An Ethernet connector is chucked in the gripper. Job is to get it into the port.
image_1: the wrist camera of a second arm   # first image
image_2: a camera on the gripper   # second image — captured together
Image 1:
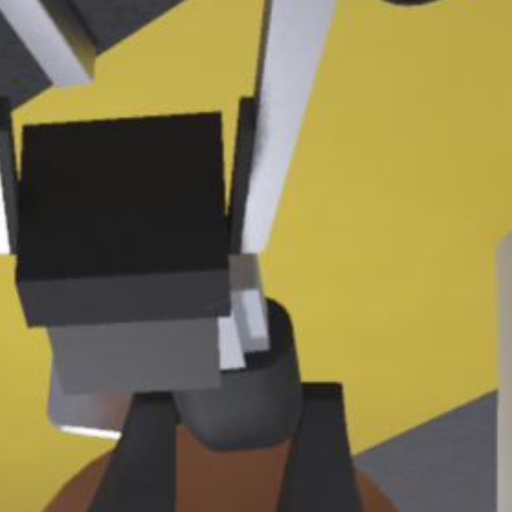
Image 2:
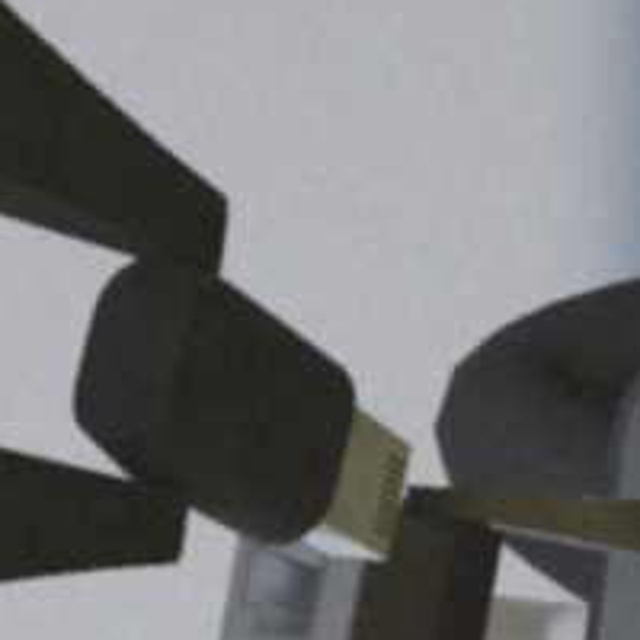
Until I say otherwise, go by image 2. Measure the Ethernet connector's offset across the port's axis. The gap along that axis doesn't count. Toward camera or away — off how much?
9.6 mm toward the camera.

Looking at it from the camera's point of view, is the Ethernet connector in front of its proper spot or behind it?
front

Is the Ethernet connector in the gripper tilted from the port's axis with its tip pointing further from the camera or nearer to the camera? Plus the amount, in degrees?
Further, 2 degrees

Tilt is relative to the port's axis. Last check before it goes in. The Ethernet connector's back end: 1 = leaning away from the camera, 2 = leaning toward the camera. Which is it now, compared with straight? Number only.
2
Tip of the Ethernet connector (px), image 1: (209, 271)
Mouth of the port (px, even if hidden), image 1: (141, 330)
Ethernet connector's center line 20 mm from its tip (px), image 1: (228, 352)
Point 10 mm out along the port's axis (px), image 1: (148, 376)
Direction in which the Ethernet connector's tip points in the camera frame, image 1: [-0.19, -0.41, -0.89]
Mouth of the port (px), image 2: (291, 579)
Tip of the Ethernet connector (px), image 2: (371, 501)
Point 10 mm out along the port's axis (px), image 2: (234, 562)
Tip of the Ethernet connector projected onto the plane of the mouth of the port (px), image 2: (397, 511)
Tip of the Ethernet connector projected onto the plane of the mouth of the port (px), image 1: (207, 246)

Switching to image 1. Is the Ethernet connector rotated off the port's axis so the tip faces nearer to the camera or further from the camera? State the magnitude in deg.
Nearer, 3 degrees
